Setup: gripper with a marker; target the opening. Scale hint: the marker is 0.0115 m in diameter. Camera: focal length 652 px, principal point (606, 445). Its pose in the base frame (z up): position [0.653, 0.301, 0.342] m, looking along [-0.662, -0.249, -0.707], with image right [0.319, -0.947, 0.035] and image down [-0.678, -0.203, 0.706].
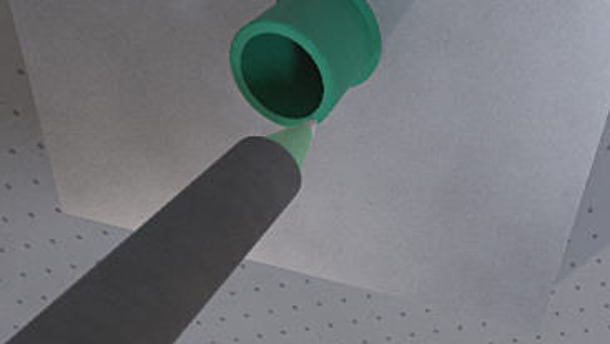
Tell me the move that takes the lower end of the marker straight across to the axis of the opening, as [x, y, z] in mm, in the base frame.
[5.4, 6.9, 0.0]

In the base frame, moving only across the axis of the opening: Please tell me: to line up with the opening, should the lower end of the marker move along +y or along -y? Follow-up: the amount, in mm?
7 mm +y

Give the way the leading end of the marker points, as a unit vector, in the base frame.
[-0.02, -0.03, -1.00]

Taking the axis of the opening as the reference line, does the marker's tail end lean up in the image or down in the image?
up

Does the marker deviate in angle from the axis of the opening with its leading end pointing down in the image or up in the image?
down

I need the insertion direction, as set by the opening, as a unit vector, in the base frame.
[0.00, 0.00, -1.00]

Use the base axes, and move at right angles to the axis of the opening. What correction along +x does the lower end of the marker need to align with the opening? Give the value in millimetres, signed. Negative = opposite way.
5

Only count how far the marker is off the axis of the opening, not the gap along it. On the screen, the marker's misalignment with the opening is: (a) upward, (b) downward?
(b) downward

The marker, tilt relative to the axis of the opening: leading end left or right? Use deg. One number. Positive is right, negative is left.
1
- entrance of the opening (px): (282, 77)
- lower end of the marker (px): (314, 122)
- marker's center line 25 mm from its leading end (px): (269, 167)
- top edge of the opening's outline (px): (268, 32)
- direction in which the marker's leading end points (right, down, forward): [-0.01, -0.68, 0.73]
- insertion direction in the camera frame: [-0.03, -0.71, 0.71]
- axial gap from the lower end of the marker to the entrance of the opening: 3 mm
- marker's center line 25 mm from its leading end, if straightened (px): (274, 172)
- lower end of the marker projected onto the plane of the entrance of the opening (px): (318, 116)
